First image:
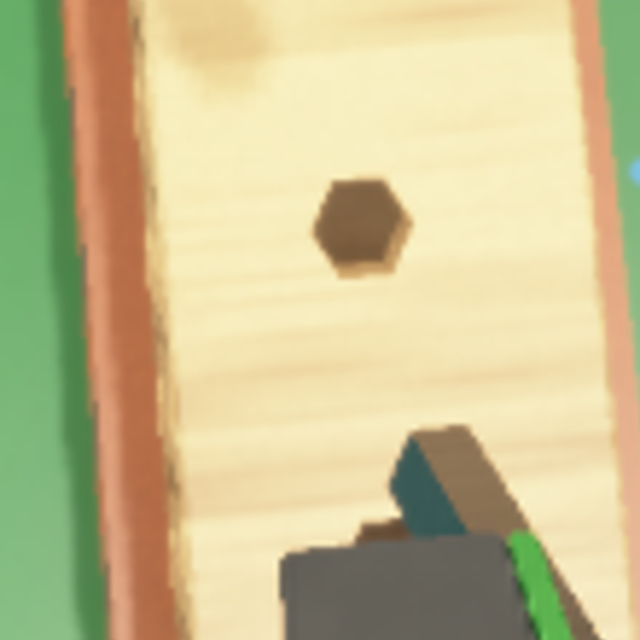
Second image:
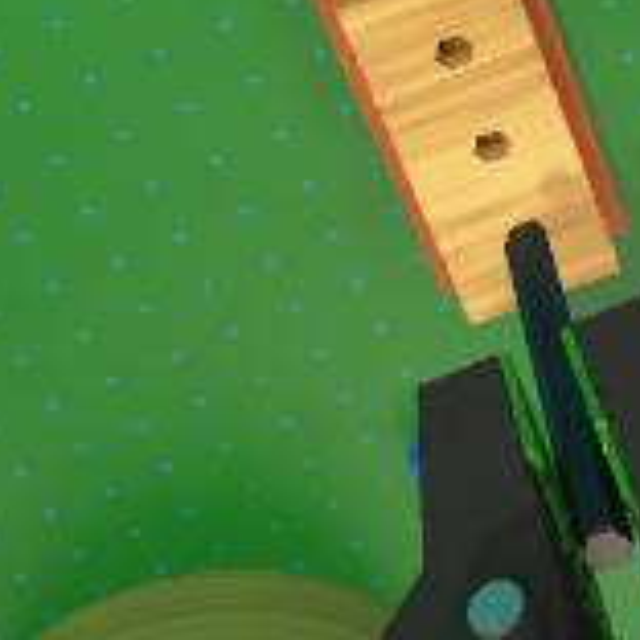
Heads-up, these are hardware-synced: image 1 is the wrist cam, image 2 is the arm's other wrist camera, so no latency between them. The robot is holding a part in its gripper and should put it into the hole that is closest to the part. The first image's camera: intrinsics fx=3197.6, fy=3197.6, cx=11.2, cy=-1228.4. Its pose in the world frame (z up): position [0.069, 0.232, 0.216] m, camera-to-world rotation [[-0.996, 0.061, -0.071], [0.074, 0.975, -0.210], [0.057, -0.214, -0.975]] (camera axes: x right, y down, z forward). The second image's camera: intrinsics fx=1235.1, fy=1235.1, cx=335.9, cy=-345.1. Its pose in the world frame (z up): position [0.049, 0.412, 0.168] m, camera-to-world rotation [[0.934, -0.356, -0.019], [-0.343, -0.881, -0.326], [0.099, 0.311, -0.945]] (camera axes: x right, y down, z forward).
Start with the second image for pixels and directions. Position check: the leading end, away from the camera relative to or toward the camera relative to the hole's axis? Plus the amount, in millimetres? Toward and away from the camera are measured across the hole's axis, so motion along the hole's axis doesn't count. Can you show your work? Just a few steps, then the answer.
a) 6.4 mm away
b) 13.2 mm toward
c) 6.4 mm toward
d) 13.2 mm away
The second image: leading end at [524, 239], hole at [492, 146]
The first image: leading end at [441, 477], hole at [362, 227]
Let g be the gap along the axis, d the offset away from the second image's camera, and s the offset to the right in the second image
s ≈ 0.4 mm
In the second image it looks 11.8 mm out along the axis: 0.67 g + 0.75 d = 11.8
In the first image it looks 11.3 mm out along the axis: 0.26 g - 0.79 d - 0.56 s = 11.3
Solving: g = 24.8 mm, d = -6.4 mm
Final answer: c
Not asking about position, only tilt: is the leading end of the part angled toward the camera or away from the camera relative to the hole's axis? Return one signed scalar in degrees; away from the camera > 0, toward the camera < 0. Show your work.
Leading end at [524, 239]
30 mm back along its center line: [576, 437]
If it were straight, that would be at [593, 452]
The difference has a component of 18.0 px toward the camera
At about 6.81 px/mm, that's 18.0 / 6.81 = 2.6 mm
Its back end leans asin(2.6 / 30) = 5° that way, so its leading end points away from the camera
Final answer: 5
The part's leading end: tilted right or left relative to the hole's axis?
Right
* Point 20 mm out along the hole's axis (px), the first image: [424, 315]
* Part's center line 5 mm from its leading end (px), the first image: [464, 518]
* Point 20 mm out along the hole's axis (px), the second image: [524, 248]
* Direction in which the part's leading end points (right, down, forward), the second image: [-0.04, -0.24, 0.97]
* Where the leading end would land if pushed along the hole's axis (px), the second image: [484, 113]
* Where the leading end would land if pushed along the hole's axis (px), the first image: [360, 345]
